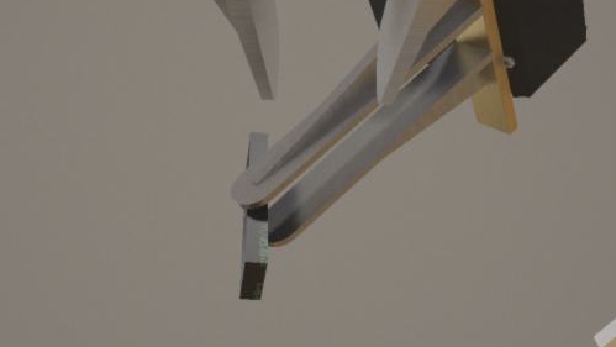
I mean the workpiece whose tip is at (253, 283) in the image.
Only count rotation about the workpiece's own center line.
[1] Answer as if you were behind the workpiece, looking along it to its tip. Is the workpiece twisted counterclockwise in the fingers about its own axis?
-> yes
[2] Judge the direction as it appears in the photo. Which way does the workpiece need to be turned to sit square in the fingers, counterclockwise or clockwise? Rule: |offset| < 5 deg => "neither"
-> counterclockwise
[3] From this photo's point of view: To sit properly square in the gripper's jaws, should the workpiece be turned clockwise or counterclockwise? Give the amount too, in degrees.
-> counterclockwise, 31 deg
